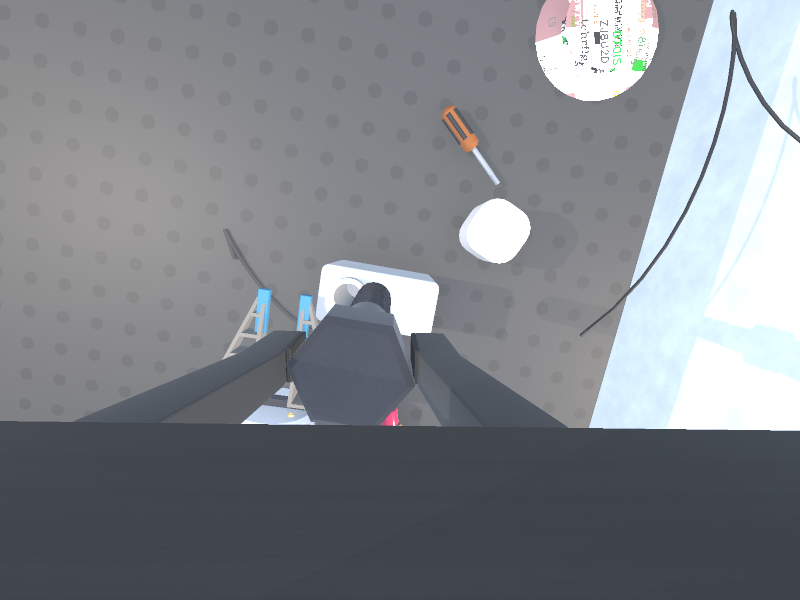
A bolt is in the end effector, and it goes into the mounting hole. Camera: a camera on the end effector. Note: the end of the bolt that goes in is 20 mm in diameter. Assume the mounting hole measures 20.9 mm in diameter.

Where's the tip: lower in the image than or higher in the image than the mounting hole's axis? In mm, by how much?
higher, 7.8 mm
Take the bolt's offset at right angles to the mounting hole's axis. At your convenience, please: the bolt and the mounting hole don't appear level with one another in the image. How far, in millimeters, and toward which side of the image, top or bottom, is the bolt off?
Toward the top, 7.8 mm
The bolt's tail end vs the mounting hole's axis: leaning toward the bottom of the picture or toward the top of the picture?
down
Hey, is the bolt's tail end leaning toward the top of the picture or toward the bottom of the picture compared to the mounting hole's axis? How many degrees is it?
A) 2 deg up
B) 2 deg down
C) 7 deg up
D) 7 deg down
B
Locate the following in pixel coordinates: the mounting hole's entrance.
(347, 297)
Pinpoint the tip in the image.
(373, 298)
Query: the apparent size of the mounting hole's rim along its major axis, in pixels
29 px
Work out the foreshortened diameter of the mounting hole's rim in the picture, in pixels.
28 px
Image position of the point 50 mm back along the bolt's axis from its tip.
(367, 319)
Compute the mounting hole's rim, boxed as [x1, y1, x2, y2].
[333, 283, 362, 311]
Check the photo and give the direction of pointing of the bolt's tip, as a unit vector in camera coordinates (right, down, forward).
[-0.01, -0.19, 0.98]
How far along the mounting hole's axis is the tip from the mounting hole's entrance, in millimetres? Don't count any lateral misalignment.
Can't tell exactly when looking along the axis: probably 36 to 64 mm. A look from the side would settle it.
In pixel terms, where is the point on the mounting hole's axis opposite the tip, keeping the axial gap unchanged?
(334, 311)
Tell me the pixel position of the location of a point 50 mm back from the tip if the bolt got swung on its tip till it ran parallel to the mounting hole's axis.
(366, 315)
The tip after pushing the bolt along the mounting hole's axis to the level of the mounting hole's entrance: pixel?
(379, 286)
